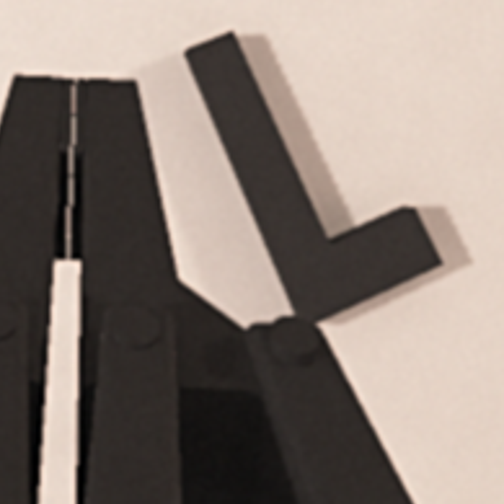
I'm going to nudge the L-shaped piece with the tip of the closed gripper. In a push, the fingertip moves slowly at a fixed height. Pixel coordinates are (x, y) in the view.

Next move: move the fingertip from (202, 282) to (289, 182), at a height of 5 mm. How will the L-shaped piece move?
It slides along with almost no turn.
